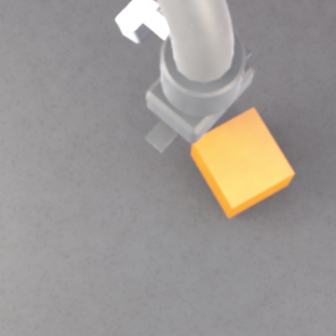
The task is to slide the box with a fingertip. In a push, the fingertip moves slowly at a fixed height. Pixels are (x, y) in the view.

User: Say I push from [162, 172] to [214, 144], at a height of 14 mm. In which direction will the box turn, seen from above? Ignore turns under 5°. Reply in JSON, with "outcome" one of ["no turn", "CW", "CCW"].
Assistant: {"outcome": "CW"}

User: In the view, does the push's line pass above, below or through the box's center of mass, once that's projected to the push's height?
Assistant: Above it

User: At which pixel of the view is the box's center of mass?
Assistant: [241, 163]

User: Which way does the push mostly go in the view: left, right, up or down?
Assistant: right
